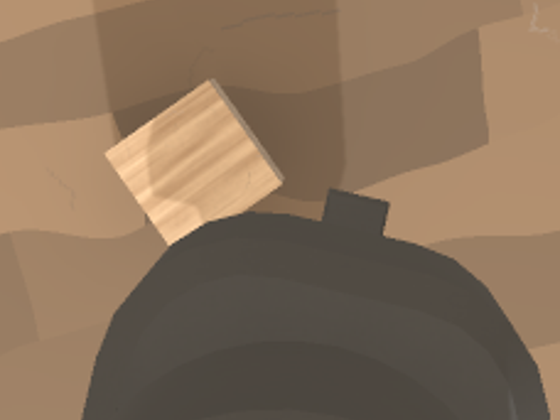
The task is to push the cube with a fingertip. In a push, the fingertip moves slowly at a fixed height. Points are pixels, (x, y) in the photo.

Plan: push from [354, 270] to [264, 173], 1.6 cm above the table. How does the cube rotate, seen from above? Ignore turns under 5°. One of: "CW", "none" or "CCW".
CCW
